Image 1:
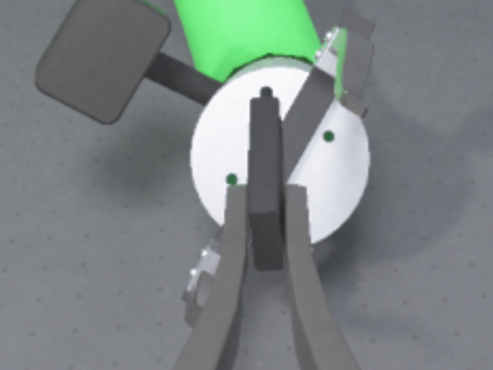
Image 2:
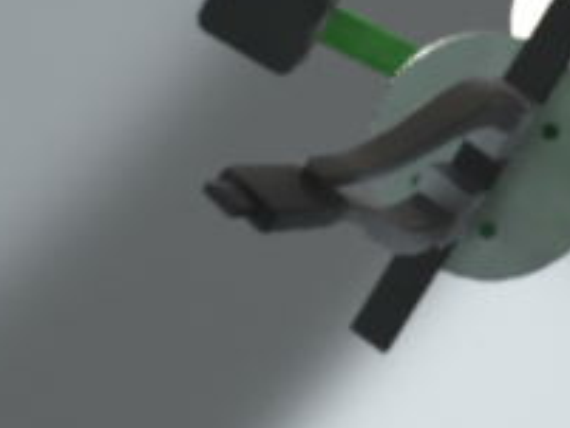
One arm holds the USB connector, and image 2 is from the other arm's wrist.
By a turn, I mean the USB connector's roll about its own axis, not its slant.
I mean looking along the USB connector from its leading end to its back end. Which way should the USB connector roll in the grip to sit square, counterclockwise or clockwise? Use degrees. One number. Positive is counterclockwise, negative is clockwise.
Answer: 5

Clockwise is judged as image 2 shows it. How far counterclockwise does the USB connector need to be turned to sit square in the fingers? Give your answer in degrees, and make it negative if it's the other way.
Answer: 5

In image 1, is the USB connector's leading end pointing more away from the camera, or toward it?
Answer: away

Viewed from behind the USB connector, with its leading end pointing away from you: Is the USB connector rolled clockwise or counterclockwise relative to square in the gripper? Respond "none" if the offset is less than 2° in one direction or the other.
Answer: counterclockwise

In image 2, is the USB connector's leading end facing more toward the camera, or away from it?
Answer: toward

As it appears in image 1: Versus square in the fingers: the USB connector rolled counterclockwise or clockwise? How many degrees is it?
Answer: counterclockwise, 5°
